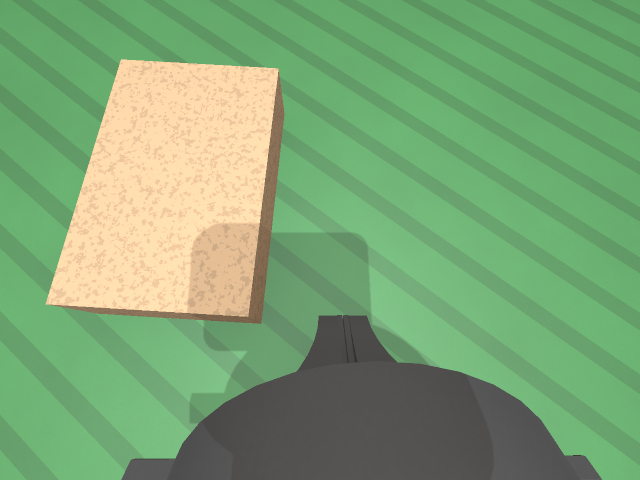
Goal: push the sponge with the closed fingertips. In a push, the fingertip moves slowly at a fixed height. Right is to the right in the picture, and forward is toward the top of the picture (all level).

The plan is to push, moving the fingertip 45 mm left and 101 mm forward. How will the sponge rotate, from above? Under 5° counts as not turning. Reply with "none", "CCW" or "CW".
CCW

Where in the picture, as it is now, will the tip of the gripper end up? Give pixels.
(239, 94)

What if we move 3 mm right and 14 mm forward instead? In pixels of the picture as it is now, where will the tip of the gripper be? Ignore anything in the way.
(349, 281)

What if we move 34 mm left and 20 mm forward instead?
(253, 266)

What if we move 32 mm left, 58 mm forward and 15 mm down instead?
(268, 193)
